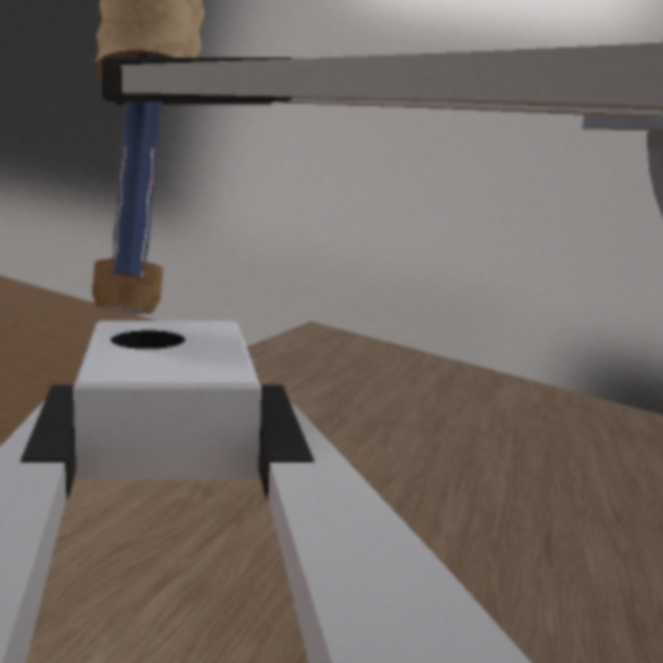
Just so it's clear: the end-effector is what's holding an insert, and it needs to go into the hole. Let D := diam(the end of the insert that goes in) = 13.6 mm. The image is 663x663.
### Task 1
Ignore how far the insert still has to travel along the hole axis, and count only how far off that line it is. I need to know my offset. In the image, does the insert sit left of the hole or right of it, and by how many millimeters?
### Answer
Left of it, 4.4 mm
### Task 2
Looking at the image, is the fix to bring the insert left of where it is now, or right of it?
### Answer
The fix is to bring it right.
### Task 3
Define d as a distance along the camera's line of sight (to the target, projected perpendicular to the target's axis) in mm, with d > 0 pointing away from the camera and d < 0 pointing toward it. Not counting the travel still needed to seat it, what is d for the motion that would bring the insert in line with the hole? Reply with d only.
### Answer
-2.6
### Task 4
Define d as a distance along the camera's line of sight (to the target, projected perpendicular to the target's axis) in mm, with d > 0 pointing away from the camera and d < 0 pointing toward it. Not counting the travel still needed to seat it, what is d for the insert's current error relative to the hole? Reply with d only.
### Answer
2.6
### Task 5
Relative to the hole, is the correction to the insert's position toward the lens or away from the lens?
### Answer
Toward the lens
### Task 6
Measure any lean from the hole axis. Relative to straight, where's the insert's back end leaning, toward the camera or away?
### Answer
It's leaning away from the camera.
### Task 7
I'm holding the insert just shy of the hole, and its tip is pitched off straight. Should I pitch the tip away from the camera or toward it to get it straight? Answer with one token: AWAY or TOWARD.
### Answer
AWAY
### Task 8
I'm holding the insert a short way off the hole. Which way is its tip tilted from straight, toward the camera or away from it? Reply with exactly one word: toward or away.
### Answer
toward
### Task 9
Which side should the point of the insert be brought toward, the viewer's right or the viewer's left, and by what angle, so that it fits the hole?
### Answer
The viewer's right, 6°
